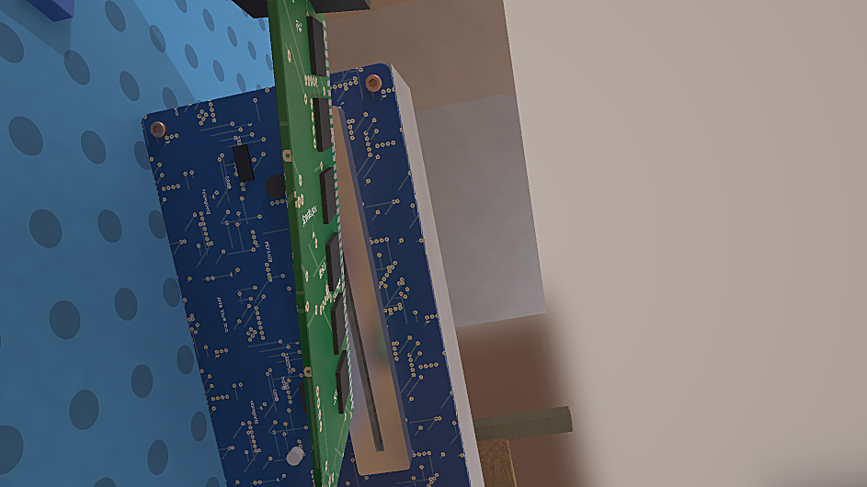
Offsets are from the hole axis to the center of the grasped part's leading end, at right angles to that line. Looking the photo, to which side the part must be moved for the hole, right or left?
Left
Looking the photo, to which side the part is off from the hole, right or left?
Right
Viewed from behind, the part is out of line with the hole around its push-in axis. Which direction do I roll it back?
Counterclockwise
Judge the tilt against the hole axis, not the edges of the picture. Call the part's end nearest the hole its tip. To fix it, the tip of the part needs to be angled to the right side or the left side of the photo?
It needs to be angled to the right side.
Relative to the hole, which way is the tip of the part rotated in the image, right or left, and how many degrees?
Left, 6 degrees
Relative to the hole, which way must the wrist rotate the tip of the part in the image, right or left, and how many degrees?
Right, 6 degrees
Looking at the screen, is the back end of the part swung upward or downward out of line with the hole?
downward
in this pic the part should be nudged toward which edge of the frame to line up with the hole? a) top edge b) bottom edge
b
